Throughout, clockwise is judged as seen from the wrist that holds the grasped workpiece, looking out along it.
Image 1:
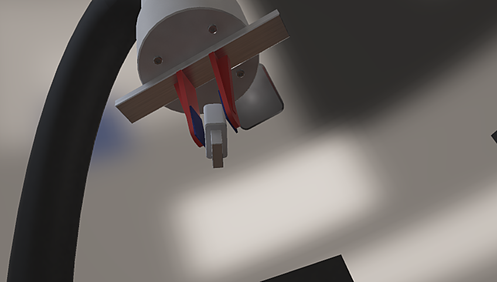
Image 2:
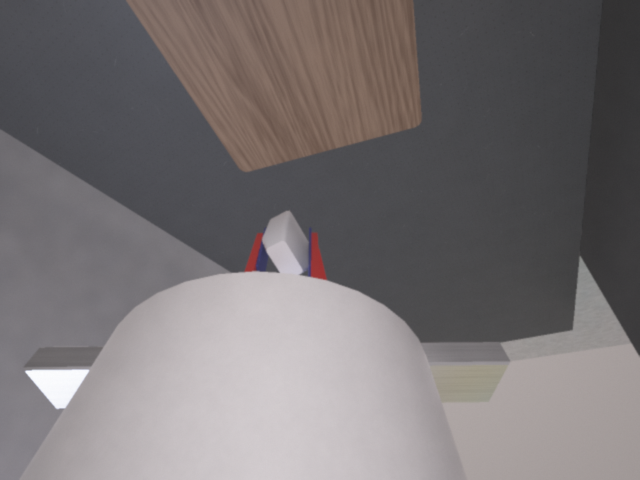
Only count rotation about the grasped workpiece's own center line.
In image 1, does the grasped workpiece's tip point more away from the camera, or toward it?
Toward
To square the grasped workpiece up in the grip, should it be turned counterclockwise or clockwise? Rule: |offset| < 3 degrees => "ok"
Clockwise
